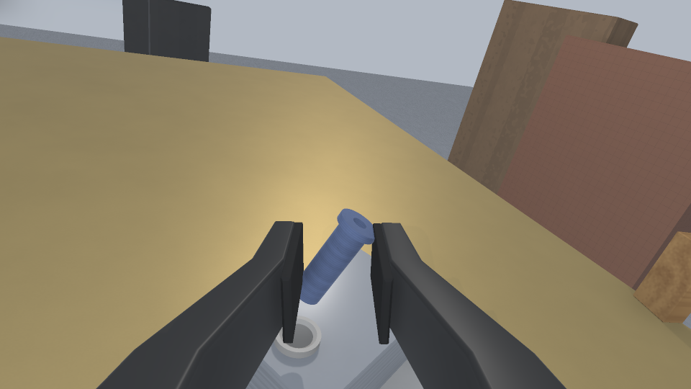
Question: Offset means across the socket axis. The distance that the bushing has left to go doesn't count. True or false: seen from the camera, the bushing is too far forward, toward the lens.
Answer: False
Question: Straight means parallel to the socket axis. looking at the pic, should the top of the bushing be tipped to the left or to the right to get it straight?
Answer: left
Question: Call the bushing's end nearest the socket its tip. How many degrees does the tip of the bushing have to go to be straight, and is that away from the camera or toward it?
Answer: 4°, away from the camera
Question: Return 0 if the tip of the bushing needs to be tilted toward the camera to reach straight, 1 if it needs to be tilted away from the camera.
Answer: 1
